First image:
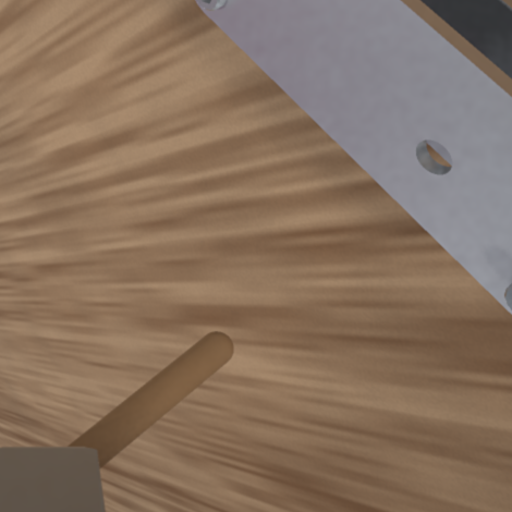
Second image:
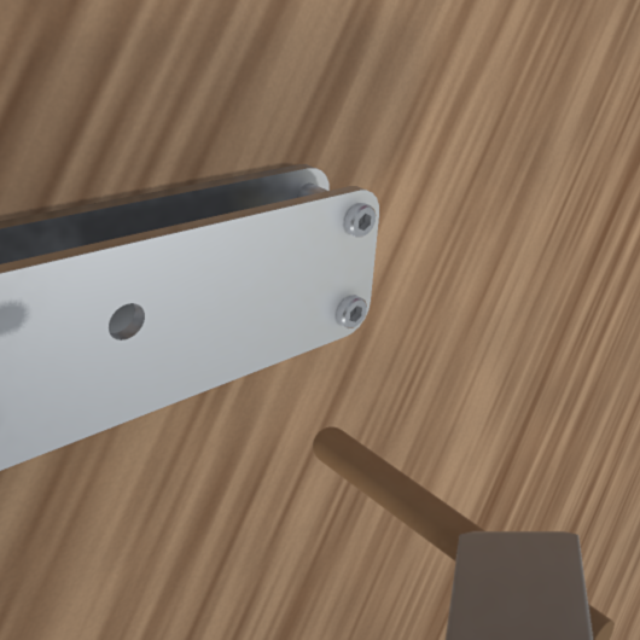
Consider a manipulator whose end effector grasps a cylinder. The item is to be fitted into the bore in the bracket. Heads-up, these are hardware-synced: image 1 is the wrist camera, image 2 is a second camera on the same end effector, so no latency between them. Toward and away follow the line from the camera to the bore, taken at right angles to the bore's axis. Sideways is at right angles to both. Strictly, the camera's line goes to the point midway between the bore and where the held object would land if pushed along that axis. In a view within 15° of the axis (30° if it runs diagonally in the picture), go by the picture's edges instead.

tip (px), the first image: (227,339)
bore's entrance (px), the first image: (433,157)
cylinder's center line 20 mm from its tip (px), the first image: (114,432)
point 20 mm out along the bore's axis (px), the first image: (348,224)
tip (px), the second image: (319,436)
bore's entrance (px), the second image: (126,321)
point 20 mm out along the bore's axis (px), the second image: (209,377)
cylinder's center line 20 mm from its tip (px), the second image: (441,524)
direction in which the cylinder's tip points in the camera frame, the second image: [-0.77, -0.34, 0.54]
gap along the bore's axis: 43.9 mm
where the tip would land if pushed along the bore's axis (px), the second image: (115,302)
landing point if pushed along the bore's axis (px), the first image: (429,179)
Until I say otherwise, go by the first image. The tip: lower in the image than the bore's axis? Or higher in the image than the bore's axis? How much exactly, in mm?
lower, 2.1 mm
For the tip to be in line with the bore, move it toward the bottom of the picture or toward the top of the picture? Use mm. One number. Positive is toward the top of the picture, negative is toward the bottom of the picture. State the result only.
+2.1
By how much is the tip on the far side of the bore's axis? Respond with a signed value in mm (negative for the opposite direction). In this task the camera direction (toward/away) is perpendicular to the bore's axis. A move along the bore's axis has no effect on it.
+3.6
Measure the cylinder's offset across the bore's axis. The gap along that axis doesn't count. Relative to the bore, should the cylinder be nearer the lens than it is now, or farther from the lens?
Nearer
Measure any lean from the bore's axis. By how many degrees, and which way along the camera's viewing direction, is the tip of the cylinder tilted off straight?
2° away from the camera
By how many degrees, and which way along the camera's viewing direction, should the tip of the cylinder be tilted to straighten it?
2° toward the camera
